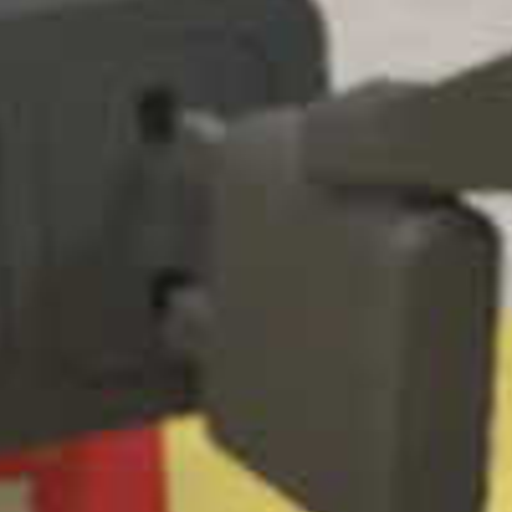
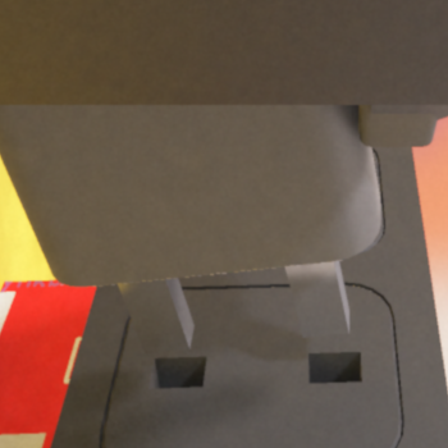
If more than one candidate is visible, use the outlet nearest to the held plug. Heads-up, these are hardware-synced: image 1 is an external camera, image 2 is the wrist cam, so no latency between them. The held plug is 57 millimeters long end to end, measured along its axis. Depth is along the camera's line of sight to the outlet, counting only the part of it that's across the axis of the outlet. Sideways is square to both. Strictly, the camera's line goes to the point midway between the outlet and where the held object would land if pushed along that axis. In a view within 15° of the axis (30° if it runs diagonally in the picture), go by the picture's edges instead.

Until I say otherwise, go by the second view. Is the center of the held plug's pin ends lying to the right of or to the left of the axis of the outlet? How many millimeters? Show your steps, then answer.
Tip at (248, 334), outlet at (256, 369)
Gap along the axis ≈ 6.3 mm
Pushed straight in, it lands at (251, 364)
Its miss has a component of 5.0 px to the left
Scale that way ≈ 7.16 px/mm
Offset = 5.0 / 7.16 = 0.7 mm
Answer: 0.7 mm left
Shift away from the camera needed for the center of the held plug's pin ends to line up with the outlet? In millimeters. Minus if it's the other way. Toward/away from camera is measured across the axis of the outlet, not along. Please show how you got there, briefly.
The second view: tip at (248, 334), outlet at (256, 369)
The first view: tip at (184, 227), outlet at (164, 209)
Let g be the gap along the axis, d the offset away from the second view's camera, and s the offset to the right in the second view
s ≈ -0.7 mm
In the second view it looks 4.8 mm out along the axis: 0.63 g + 0.77 d = 4.8
In the first view it looks 2.8 mm out along the axis: 0.52 g - 0.7 d - 0.49 s = 2.8
Solving: g = 6.2 mm, d = 1.1 mm
Answer: -1.1
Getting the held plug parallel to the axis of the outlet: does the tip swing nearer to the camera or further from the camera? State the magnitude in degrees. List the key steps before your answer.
Tip at (248, 334)
30 mm back along its center line: (197, 164)
If it were straight, that would be at (232, 163)
The difference has a component of 4.4 px further from the camera
At about 5.14 px/mm, that's 4.4 / 5.14 = 0.9 mm
Its back end leans asin(0.9 / 30) = 2° that way, so its tip points nearer to the camera
Answer: 2° further
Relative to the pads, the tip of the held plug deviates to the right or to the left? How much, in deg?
8° right
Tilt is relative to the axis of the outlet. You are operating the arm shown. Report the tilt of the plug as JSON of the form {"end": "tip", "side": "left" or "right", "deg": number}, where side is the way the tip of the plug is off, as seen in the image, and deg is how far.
{"end": "tip", "side": "right", "deg": 8}
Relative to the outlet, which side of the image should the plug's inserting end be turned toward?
Left
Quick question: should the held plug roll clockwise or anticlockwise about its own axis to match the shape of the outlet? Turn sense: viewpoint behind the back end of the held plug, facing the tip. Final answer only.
Anticlockwise
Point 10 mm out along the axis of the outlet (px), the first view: (206, 225)
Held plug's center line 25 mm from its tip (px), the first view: (291, 298)
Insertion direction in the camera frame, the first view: [-0.35, -0.08, 0.93]
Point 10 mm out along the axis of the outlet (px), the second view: (252, 320)
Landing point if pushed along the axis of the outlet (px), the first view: (158, 217)
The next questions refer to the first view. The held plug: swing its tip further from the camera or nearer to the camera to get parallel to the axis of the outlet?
Further
